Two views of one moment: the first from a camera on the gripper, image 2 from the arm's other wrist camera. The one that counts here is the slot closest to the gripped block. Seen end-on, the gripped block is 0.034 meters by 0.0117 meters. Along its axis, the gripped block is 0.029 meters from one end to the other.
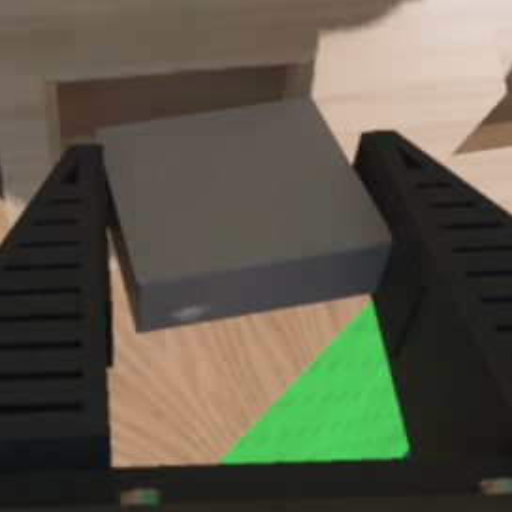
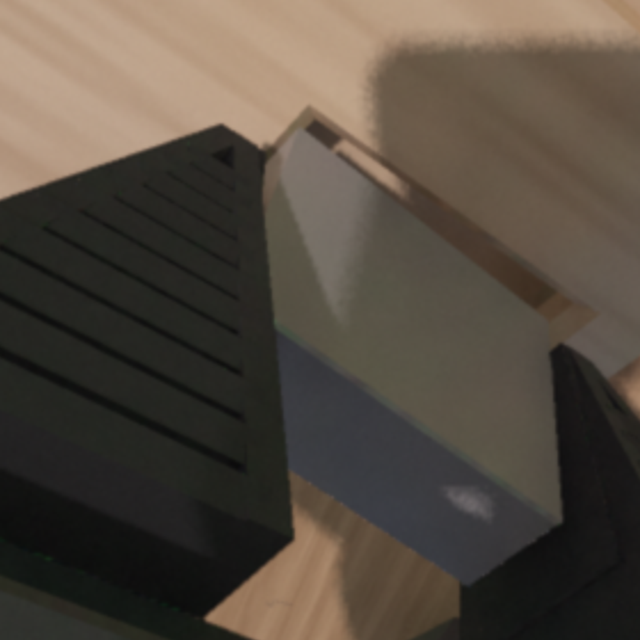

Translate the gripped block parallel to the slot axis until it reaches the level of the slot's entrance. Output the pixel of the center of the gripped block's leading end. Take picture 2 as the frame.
(394, 243)
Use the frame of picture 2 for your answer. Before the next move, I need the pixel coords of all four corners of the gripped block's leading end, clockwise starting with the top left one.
(300, 124), (547, 318), (474, 378), (232, 200)
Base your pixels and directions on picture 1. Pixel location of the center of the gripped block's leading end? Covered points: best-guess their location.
(201, 138)
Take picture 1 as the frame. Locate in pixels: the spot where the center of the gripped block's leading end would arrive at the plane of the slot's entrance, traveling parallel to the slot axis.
(197, 125)
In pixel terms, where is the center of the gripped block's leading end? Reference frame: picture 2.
(393, 260)
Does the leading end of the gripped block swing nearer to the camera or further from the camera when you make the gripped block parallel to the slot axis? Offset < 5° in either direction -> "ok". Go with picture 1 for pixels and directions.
ok
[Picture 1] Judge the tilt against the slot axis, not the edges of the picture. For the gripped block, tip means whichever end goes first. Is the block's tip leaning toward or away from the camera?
It's leaning toward the camera.
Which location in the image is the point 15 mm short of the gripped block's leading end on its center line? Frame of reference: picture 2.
(379, 348)
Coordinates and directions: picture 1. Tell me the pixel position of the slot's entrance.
(177, 118)
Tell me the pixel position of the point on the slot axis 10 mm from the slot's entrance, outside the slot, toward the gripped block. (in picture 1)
(187, 161)
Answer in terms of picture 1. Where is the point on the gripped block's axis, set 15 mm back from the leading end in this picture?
(230, 209)
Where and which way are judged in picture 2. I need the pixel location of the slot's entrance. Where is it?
(407, 269)
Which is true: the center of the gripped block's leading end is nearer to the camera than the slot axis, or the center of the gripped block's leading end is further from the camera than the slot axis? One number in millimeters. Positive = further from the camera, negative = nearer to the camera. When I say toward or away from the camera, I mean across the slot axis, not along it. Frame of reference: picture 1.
3
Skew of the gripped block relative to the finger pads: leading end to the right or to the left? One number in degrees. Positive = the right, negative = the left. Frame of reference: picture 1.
-9
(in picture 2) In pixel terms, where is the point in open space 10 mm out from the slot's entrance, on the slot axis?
(404, 331)
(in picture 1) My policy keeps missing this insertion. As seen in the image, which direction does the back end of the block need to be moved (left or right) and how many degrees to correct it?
Left, 5 degrees
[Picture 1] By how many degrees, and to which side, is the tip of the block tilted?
5° to the left
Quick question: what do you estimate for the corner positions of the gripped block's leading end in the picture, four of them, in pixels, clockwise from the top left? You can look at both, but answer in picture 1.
(94, 127), (310, 94), (299, 148), (96, 179)
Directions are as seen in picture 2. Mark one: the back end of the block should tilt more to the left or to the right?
right
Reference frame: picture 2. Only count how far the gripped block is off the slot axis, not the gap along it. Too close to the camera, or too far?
Too close.
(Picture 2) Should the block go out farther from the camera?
Yes
